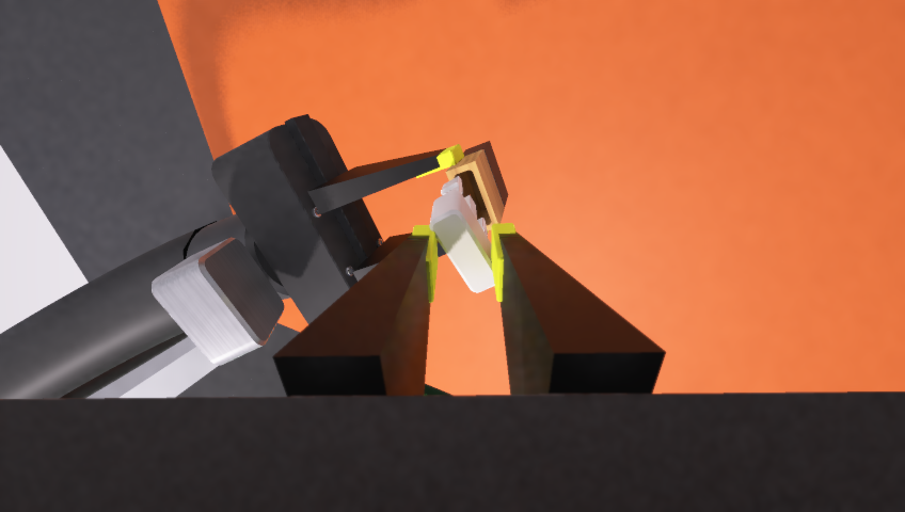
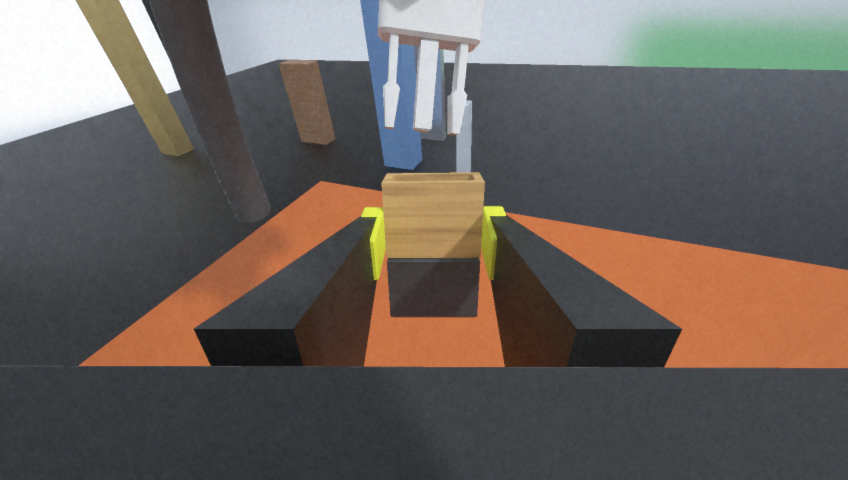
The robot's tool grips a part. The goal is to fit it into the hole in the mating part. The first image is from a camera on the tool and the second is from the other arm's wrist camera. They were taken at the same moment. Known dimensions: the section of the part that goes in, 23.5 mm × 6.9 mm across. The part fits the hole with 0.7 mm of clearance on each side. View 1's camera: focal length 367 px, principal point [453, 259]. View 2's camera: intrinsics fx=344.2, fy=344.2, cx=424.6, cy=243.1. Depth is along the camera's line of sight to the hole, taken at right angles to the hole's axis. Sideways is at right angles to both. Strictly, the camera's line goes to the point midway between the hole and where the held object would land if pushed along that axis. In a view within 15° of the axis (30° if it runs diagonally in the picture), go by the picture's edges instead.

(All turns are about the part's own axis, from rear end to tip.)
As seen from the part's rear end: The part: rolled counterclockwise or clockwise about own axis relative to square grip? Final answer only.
Counterclockwise

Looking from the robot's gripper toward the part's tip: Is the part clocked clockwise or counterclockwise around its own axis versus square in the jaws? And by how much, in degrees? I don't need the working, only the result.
Counterclockwise, 28°
